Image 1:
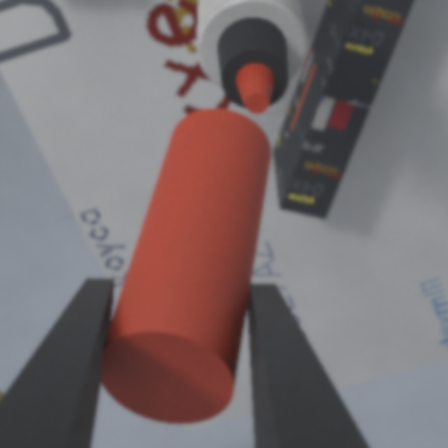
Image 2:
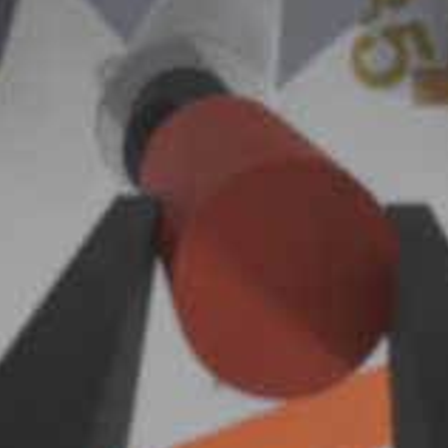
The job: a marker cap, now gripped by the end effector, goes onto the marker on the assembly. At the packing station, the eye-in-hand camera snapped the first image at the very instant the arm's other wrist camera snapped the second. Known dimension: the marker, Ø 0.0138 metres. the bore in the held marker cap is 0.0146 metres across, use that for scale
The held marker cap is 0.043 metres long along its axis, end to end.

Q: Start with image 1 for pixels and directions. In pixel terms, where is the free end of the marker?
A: (257, 103)

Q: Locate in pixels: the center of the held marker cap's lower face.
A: (220, 148)

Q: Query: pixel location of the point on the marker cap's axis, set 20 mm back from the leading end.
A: (199, 238)

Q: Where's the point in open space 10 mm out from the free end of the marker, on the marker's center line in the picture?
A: (259, 135)

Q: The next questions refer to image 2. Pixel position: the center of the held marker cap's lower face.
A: (223, 179)

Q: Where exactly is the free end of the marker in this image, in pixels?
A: (169, 170)

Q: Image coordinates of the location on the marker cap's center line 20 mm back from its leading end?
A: (248, 217)

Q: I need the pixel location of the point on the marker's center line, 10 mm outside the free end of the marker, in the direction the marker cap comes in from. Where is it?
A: (160, 198)

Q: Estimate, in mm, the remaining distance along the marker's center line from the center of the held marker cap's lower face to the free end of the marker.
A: 10.8 mm

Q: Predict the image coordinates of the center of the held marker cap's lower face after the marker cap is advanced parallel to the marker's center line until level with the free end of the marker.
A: (228, 151)

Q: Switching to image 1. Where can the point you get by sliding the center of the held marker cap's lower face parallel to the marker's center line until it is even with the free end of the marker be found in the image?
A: (220, 113)

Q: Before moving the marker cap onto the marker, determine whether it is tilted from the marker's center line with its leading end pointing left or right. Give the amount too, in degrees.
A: 10° right

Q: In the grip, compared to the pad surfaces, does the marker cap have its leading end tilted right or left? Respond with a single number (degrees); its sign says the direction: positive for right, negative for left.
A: 9

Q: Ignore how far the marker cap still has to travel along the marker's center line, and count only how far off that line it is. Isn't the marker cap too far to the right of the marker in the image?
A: No

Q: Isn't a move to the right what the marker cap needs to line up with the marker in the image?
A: Yes

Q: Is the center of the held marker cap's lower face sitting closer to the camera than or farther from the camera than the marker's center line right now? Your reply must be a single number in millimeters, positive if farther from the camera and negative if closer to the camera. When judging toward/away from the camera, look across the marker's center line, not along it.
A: 1.6

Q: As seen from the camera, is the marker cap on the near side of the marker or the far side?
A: far

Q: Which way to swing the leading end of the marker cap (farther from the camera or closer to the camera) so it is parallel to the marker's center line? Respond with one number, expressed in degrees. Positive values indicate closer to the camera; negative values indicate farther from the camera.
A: -6

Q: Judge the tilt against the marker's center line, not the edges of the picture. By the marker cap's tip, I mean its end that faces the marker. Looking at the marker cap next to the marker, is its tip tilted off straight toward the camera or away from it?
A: Its tip is tilted off toward the camera.

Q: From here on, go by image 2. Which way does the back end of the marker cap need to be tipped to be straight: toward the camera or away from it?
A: The back end needs to be tipped away from the camera.

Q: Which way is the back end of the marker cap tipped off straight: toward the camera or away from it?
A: The back end is tipped toward the camera.

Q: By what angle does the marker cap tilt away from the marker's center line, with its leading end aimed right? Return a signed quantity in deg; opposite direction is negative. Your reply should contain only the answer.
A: -7
